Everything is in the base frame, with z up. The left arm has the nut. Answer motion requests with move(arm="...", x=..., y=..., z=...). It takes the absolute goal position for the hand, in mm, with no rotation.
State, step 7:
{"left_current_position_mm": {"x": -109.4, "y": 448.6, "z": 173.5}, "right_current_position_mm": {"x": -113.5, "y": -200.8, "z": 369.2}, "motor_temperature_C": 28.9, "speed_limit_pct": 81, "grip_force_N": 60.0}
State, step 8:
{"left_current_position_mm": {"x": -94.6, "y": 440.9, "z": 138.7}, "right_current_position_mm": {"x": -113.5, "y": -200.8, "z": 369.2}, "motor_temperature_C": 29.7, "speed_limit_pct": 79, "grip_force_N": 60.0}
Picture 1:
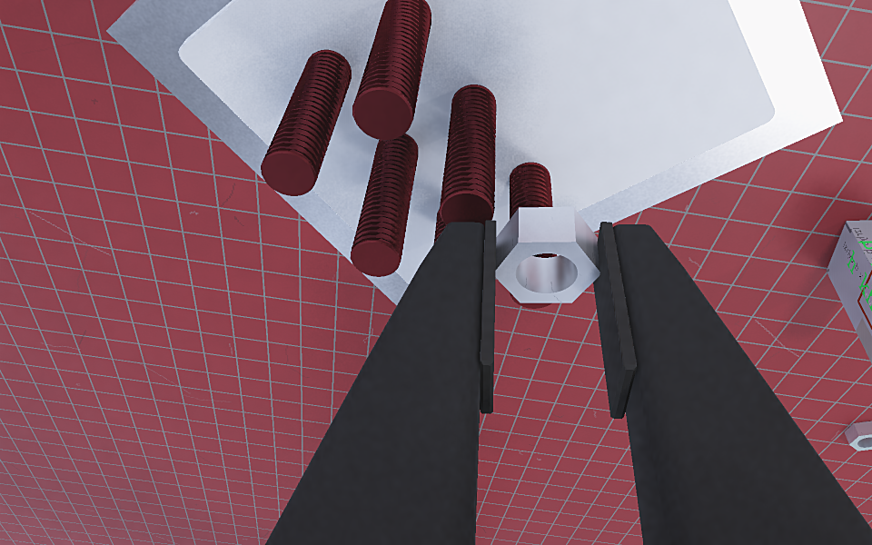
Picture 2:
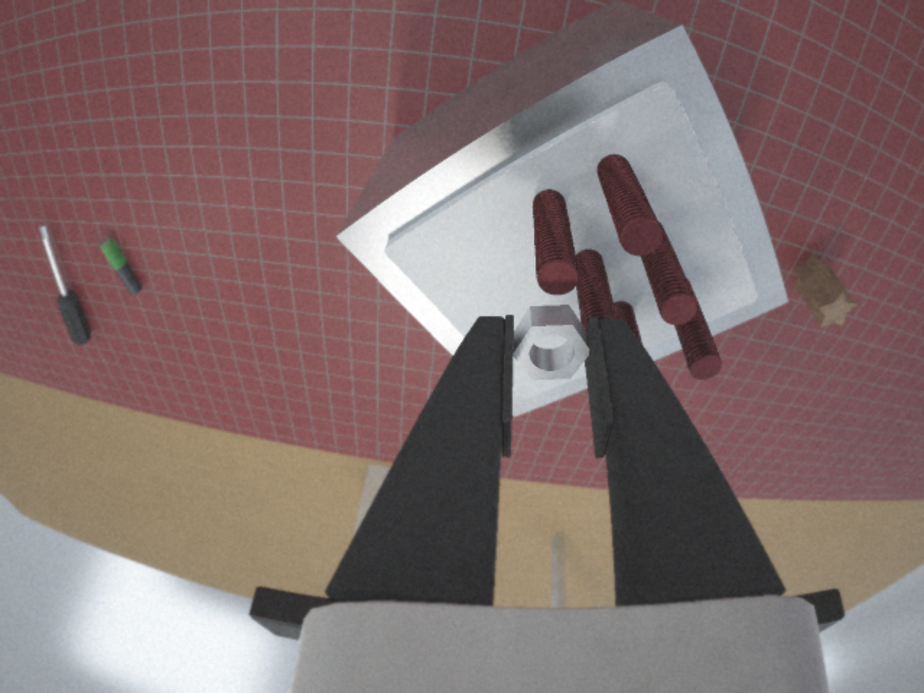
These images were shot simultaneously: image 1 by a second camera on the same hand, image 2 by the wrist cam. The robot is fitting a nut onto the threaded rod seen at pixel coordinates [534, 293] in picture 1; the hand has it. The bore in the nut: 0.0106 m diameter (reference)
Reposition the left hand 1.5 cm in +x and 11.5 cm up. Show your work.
Now at {"x": -94.6, "y": 440.9, "z": 138.7}
Move by {"x": 15.0, "y": 0.0, "z": 115.0}
x: -94.6 + 15.0 = -79.6
y: 440.9 + 0.0 = 440.9
z: 138.7 + 115.0 = 253.7
Final answer: move(arm="left", x=-79.6, y=440.9, z=253.7)
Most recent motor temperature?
29.7 C
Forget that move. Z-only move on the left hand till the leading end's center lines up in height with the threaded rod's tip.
move(arm="left", x=-94.6, y=440.9, z=137.7)
